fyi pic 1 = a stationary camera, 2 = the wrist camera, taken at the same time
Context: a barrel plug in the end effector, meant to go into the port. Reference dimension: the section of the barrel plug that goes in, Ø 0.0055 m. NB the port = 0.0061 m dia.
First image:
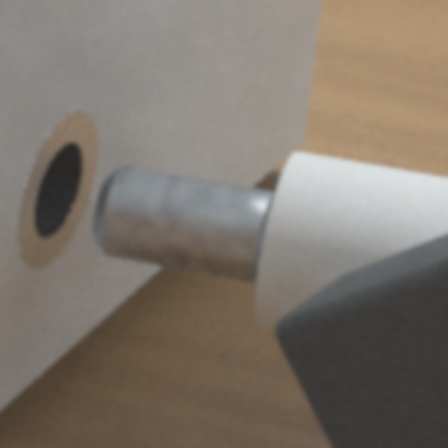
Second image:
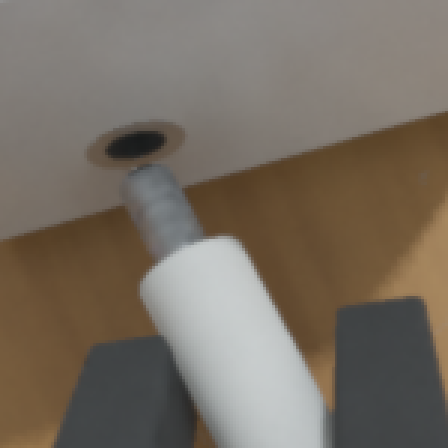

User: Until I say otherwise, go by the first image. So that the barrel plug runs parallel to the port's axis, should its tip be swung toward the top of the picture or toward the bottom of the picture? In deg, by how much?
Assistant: up, 7.1°
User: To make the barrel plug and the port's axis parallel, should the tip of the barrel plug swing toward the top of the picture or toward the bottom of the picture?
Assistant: up
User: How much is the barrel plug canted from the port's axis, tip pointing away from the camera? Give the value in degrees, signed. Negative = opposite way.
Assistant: -10.5
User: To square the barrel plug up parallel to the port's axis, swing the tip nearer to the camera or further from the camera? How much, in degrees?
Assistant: further, 10.5°
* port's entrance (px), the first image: [58, 190]
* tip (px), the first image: [101, 208]
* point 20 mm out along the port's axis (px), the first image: [355, 285]
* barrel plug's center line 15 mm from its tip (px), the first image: [344, 252]
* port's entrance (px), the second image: [135, 145]
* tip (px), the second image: [142, 175]
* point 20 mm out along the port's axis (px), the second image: [182, 335]
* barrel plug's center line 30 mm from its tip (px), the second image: [279, 440]
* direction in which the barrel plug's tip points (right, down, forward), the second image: [-0.46, -0.84, 0.30]
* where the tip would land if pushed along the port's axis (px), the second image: [135, 146]
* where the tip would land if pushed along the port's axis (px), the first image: [56, 193]
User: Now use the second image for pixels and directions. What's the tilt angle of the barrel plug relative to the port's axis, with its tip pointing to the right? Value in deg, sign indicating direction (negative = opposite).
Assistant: -12.4
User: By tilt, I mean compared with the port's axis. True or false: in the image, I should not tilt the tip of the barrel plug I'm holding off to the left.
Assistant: True
